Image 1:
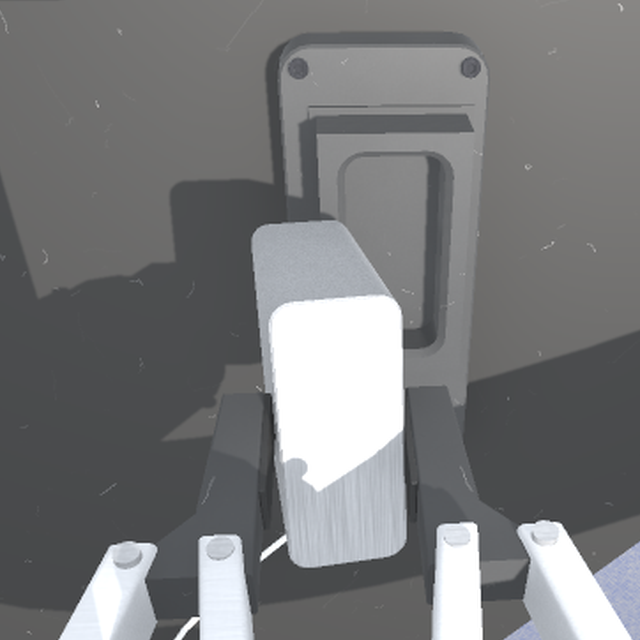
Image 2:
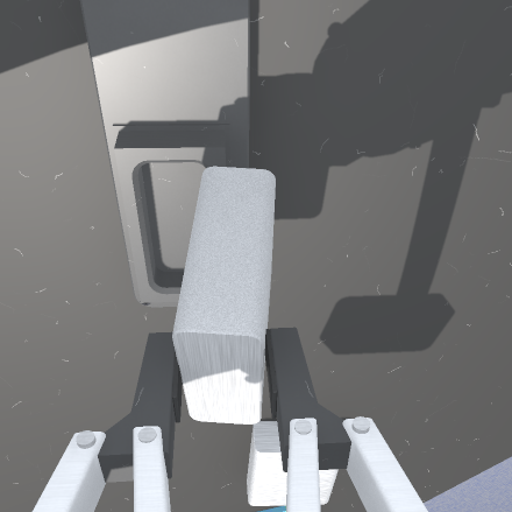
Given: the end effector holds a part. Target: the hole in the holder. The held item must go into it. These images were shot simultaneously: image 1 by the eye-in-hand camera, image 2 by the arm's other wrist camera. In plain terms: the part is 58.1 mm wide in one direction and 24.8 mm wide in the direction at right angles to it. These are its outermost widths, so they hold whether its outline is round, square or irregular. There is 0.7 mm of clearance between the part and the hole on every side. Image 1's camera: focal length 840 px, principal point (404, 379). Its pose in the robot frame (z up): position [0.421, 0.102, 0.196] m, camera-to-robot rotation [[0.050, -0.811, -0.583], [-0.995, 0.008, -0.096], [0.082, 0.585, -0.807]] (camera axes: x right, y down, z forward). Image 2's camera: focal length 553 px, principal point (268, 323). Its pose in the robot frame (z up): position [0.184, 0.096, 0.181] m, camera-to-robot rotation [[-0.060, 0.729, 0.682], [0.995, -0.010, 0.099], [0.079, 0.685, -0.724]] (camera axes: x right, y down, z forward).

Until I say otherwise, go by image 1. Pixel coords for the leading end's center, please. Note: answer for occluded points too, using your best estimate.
(307, 330)
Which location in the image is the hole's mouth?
(394, 263)
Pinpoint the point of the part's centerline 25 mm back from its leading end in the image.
(318, 364)
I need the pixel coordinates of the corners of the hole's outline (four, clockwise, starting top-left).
(344, 159), (447, 158), (437, 351), (349, 354)
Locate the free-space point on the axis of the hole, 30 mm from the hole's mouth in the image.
(403, 321)
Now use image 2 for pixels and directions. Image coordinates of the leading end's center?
(240, 228)
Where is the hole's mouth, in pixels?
(178, 233)
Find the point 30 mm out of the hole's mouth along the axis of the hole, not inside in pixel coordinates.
(175, 280)
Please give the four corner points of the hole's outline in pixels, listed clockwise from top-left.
(135, 165), (207, 164), (214, 289), (154, 291)
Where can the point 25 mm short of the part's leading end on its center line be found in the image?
(234, 281)
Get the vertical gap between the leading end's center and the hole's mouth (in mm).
15
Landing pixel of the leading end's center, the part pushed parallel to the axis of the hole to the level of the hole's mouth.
(238, 207)
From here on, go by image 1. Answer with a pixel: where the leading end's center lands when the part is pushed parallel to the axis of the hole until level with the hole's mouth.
(307, 301)
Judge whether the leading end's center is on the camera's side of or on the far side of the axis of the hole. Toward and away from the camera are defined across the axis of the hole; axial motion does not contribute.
Far side
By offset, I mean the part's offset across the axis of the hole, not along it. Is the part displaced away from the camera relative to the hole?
Yes
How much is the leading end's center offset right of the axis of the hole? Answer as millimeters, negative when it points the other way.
-25
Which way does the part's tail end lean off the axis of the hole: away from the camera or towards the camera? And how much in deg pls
12.4° towards
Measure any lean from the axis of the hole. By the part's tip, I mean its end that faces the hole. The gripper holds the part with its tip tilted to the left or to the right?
The tip is tilted to the left.
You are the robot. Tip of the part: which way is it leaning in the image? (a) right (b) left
b
